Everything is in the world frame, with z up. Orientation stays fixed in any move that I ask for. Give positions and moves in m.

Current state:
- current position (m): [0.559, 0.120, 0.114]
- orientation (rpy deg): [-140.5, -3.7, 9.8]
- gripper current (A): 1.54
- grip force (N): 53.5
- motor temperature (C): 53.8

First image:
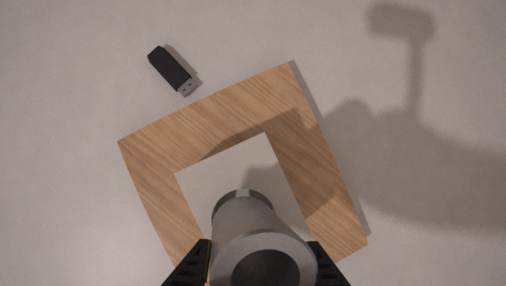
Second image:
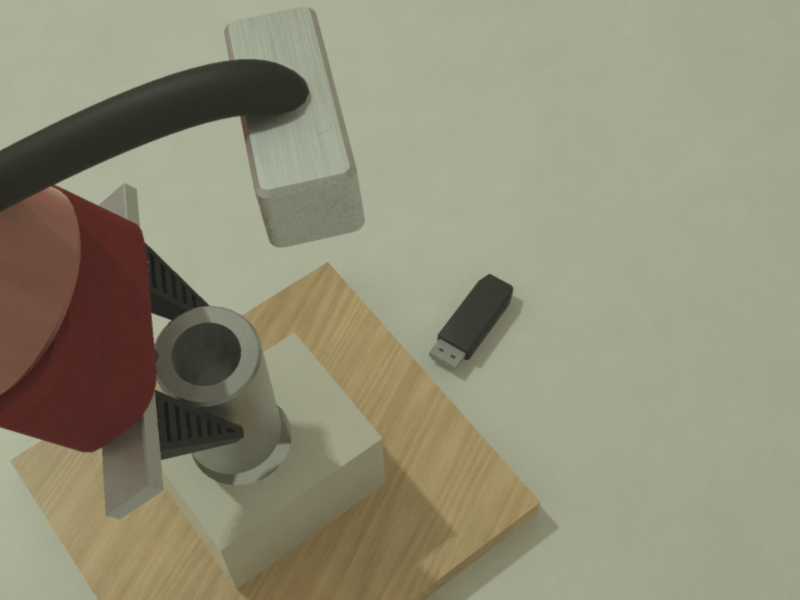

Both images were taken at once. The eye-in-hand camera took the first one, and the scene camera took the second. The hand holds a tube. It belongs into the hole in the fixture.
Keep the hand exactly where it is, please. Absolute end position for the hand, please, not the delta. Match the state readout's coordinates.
[0.559, 0.120, 0.114]
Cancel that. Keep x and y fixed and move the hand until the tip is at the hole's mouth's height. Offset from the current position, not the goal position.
[0.000, 0.000, -0.009]
